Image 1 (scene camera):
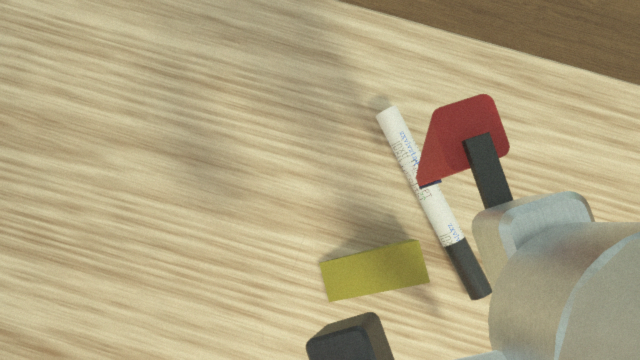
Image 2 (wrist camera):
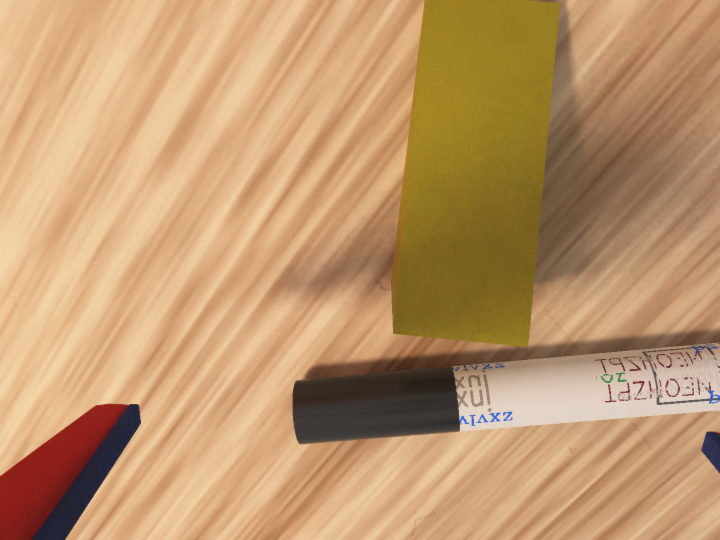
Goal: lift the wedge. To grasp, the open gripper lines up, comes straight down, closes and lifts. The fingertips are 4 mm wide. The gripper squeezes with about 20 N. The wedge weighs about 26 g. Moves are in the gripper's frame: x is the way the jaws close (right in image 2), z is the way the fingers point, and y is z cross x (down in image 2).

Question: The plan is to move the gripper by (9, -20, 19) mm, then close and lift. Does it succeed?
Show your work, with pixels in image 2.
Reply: Open fingertips: (208, 282) and (719, 303)
Their height above the table: 24 mm
Way in: clear.
The fingers overlap it by 3 mm from their tips.
Width at the pads: 27 mm
Once gripped, the pads press on it head-on.
Weight: about 26 g
Center of mass: (466, 203), 16 mm horizontally from the middle of where it's gripped
The pads can hold that.
Answer: Yes

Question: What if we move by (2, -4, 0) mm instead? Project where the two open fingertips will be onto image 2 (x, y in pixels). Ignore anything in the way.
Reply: (150, 397) and (718, 424)

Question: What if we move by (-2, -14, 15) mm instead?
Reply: (152, 313) and (669, 336)
